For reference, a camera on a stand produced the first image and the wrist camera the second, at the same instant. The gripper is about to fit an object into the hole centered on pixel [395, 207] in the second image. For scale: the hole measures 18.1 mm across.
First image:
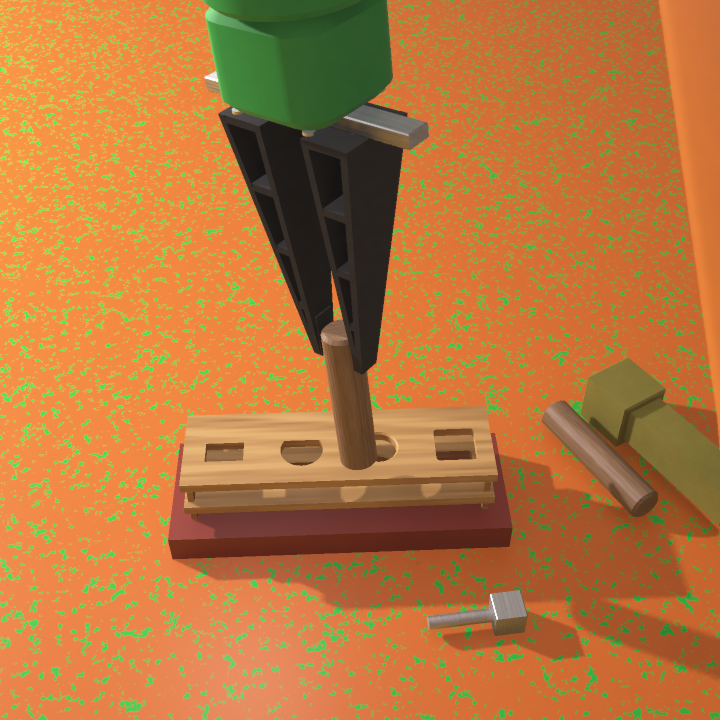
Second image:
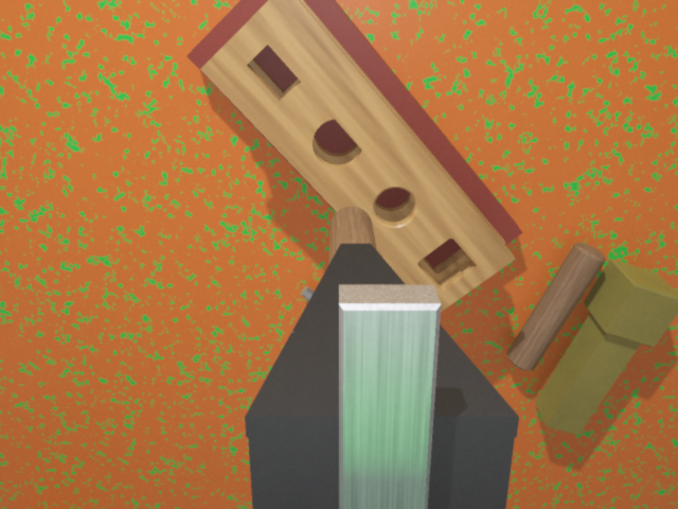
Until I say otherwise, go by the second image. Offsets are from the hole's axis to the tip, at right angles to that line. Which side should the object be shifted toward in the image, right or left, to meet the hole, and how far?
Right, 20.0 mm
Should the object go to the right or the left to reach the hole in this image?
The right
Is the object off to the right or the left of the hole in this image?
The left
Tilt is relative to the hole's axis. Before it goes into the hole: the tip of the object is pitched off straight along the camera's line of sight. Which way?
Away from the lens
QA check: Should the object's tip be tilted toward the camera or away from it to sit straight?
The tip should be tilted 6° toward the camera.
